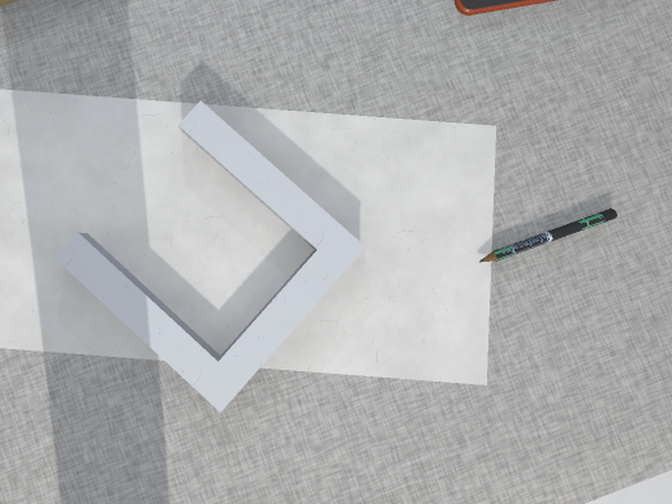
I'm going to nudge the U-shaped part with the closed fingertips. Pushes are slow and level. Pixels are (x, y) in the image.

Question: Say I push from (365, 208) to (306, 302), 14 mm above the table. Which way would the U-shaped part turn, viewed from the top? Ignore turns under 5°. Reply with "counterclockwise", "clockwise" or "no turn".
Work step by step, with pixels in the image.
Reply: In the image, it goes mostly down.
The center of mass is at (228, 267).
The push's line passes right of the center of mass.
Pushing down, right of the center of mass, turns it clockwise.
Answer: clockwise
